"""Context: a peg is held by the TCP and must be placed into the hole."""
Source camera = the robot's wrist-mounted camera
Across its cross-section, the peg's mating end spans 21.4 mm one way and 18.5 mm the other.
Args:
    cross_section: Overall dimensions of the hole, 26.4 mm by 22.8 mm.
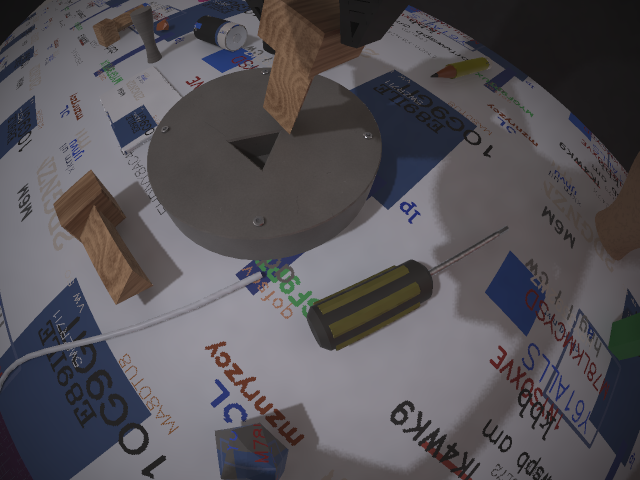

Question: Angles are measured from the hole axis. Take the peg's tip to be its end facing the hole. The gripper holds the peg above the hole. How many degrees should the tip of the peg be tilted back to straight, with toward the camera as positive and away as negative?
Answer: +13°

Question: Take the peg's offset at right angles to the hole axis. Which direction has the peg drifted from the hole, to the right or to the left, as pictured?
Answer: It has drifted to the right.

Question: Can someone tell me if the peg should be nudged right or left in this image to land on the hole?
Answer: It should be nudged left.

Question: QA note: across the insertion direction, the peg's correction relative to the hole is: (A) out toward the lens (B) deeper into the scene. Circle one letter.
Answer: A

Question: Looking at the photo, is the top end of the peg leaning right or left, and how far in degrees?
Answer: Right, 10°

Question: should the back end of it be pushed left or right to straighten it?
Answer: left

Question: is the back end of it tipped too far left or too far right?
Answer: right
